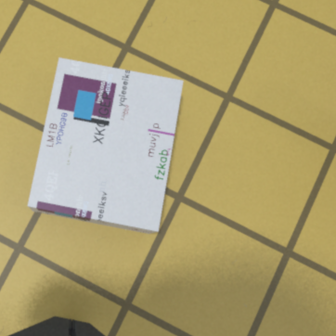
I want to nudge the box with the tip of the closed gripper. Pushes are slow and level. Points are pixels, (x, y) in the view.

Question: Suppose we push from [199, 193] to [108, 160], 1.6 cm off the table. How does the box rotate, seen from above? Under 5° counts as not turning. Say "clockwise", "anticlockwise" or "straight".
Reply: clockwise
